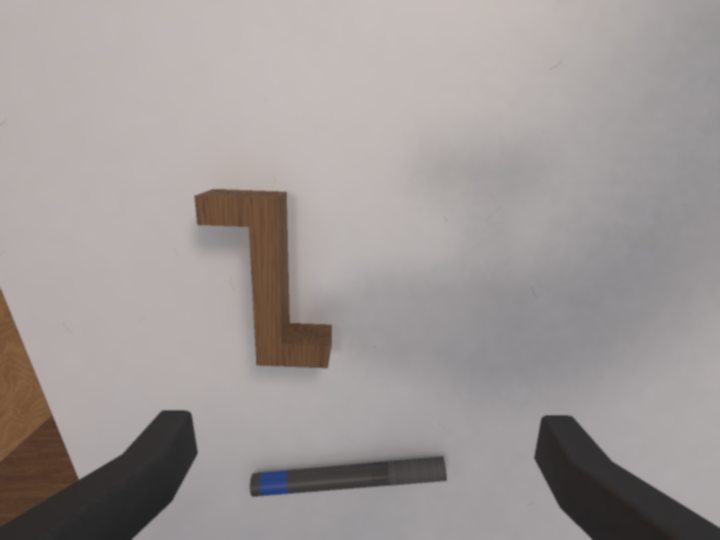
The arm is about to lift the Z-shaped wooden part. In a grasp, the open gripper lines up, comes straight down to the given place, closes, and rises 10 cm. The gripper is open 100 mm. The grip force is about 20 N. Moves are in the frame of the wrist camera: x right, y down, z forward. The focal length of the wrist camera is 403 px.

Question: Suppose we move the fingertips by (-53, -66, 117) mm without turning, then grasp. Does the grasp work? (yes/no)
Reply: yes

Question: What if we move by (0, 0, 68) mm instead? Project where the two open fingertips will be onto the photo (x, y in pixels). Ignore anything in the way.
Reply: (254, 374) and (472, 377)

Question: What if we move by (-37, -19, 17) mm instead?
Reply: (105, 356) and (403, 360)

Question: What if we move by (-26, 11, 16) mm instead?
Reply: (138, 445) and (438, 450)

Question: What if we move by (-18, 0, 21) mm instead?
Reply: (167, 408) and (457, 411)

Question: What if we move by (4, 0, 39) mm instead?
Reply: (246, 393) and (504, 396)

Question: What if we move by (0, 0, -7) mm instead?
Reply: (185, 443) and (548, 449)

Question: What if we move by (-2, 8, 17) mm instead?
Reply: (210, 438) and (509, 442)

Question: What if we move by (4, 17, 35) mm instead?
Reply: (243, 439) and (506, 443)
